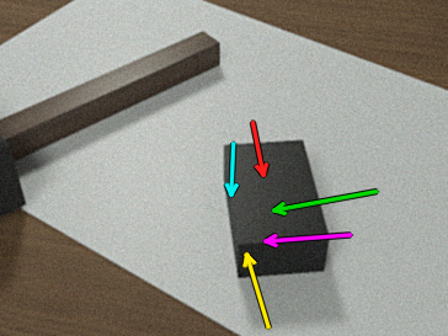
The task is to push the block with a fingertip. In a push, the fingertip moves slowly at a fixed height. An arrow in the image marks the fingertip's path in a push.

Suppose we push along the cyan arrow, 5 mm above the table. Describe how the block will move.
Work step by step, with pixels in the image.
The push goes from (233, 143) to (231, 194).
In the image, it goes mostly down.
The center of mass is at (271, 205). Projected to the push's height, it's at (271, 217).
The push's line passes left of the center of mass.
Pushing down, left of the center of mass, turns it counterclockwise.
Answer: It slides, and turns counterclockwise by about 20° (seen from above).
